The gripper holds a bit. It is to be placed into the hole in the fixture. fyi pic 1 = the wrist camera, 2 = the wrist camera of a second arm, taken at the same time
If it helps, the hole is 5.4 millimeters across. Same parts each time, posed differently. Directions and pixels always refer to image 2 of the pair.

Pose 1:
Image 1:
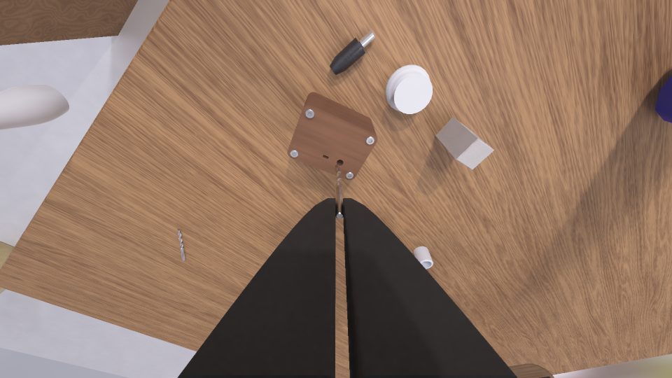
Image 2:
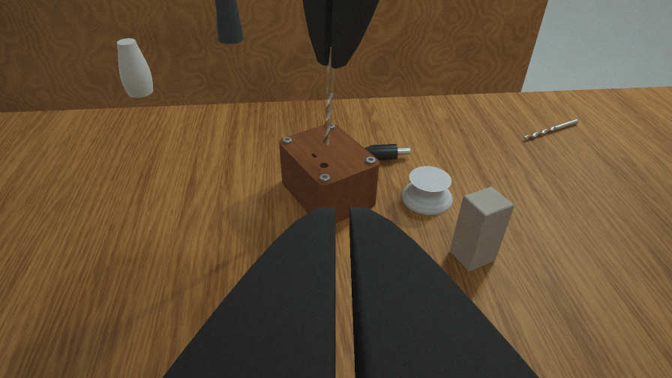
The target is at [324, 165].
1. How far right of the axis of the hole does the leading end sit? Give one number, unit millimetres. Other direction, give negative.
1
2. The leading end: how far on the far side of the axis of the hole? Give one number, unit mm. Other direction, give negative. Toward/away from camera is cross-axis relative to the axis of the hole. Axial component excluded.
5
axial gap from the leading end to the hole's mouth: 13 mm

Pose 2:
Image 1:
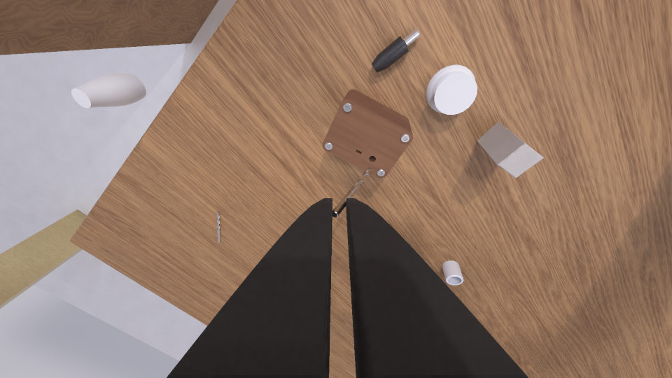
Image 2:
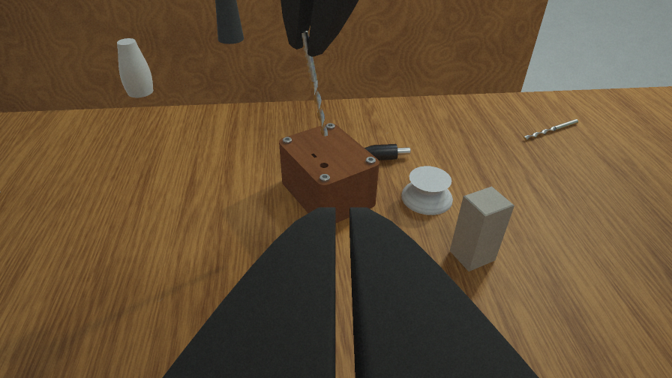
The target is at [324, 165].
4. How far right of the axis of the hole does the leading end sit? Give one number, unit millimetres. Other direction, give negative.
1
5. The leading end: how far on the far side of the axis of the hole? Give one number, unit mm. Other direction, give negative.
2
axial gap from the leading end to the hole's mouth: 21 mm

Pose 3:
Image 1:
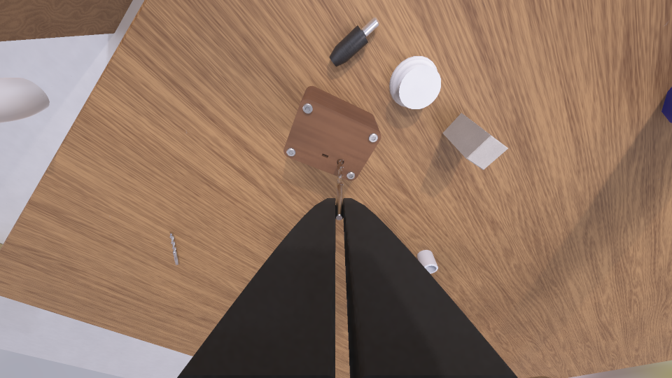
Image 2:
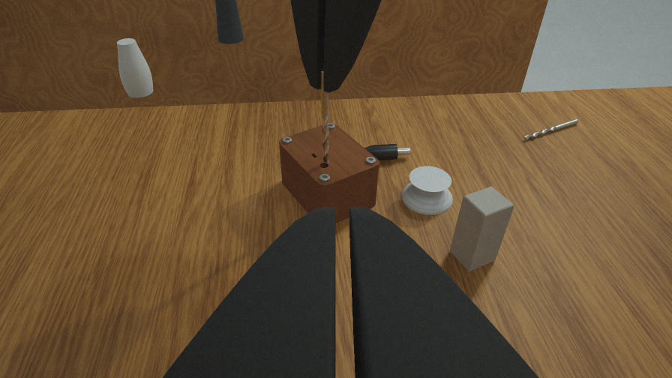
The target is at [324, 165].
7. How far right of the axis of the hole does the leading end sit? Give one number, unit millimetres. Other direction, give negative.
1
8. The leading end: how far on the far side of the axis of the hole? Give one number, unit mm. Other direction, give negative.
2
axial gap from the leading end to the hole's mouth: 1 mm
